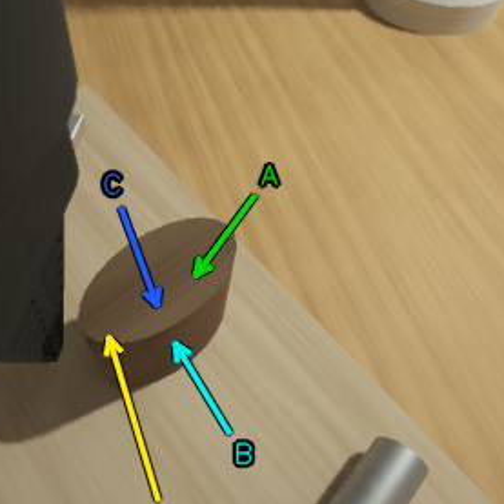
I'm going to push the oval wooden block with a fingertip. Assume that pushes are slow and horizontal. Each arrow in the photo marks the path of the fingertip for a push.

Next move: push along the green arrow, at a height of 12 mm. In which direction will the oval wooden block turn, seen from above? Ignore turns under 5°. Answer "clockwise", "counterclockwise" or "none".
none
